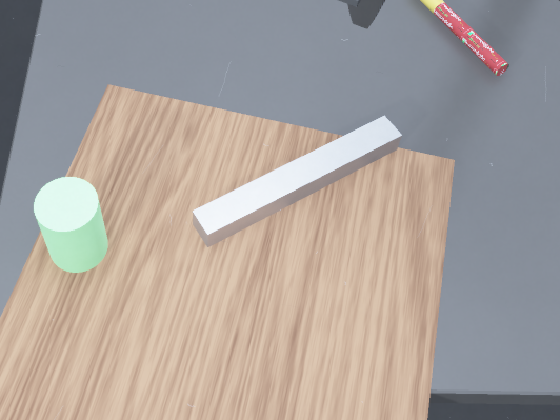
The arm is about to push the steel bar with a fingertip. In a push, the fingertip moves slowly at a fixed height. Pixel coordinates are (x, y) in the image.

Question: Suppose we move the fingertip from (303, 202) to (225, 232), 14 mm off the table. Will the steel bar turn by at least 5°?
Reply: No
